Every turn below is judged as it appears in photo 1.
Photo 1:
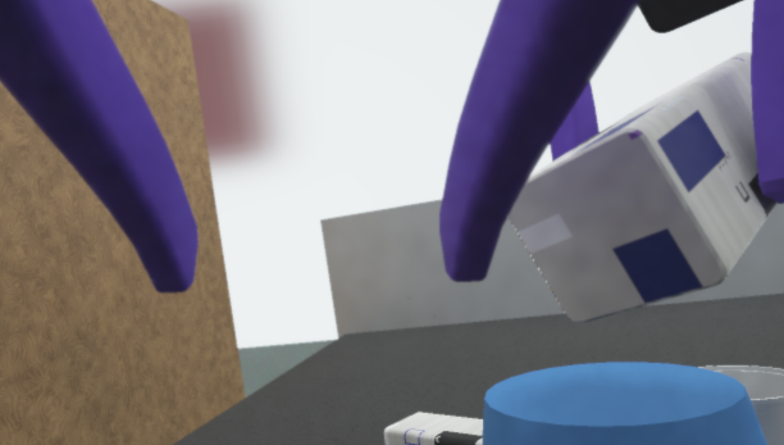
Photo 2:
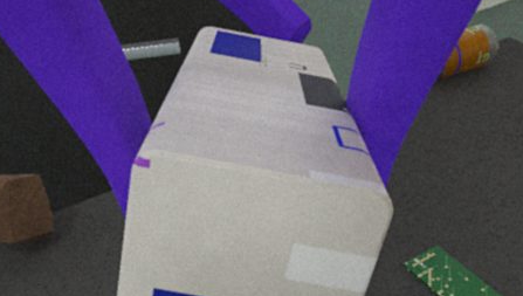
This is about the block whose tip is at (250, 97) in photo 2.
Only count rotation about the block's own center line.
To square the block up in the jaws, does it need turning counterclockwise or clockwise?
Clockwise
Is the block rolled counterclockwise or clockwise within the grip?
Counterclockwise
